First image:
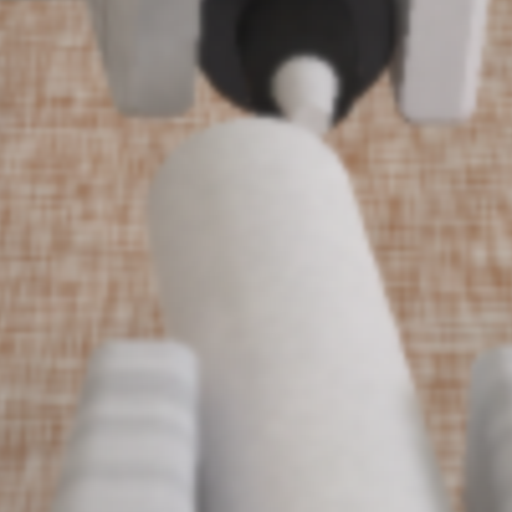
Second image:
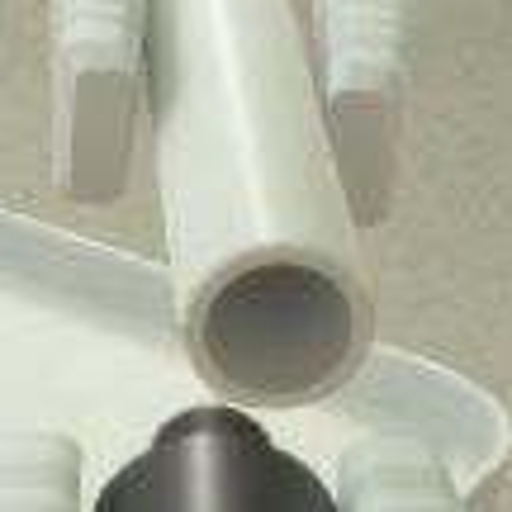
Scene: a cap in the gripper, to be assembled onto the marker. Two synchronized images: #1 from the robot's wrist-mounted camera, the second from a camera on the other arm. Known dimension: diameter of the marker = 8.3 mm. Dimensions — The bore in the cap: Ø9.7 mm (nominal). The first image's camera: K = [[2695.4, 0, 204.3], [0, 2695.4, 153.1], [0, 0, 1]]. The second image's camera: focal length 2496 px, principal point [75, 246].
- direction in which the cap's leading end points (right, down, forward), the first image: [-0.10, -0.47, 0.88]
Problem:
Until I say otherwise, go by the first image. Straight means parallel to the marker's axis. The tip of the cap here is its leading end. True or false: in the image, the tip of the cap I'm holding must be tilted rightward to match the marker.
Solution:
True
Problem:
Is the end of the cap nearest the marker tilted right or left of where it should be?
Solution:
left
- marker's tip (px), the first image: [310, 122]
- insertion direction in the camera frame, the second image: [-0.03, 0.47, -0.88]
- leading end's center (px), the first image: [248, 207]
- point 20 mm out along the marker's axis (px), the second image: [204, 256]
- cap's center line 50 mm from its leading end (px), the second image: [216, 25]
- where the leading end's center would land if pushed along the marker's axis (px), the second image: [286, 418]
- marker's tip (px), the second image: [209, 411]
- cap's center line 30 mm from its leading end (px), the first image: [317, 491]
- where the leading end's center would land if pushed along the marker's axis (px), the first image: [238, 125]
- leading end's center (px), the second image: [278, 329]
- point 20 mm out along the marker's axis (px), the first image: [338, 281]
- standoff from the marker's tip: 11 mm
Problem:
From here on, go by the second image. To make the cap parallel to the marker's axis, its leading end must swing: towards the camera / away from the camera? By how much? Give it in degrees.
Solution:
towards, 1 degree
